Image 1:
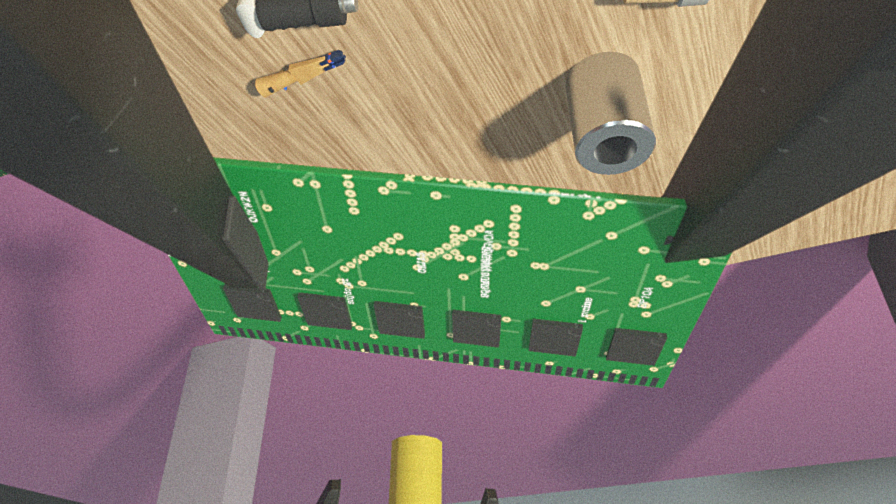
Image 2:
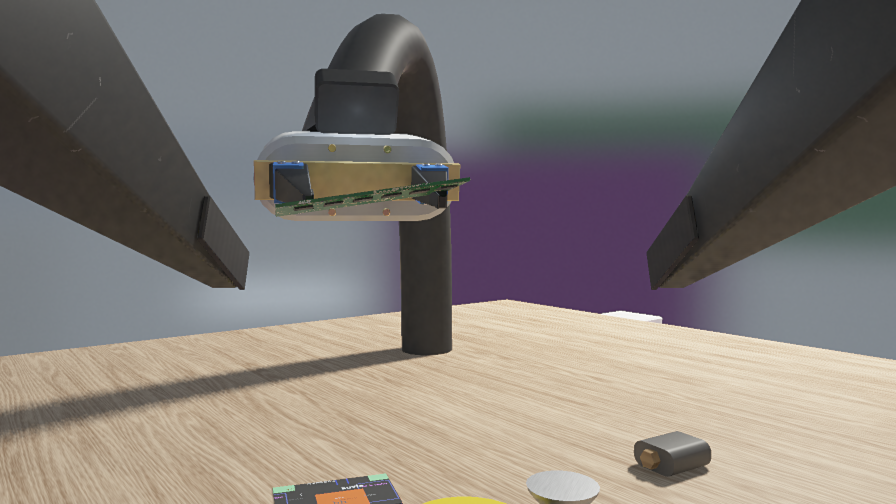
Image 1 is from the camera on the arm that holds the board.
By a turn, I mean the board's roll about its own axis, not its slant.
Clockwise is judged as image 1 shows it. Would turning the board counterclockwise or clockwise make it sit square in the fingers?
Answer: Counterclockwise

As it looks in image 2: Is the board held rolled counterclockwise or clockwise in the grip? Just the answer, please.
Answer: Counterclockwise

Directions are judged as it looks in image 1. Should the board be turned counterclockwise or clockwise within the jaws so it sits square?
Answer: Counterclockwise

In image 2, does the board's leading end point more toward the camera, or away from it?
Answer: Toward
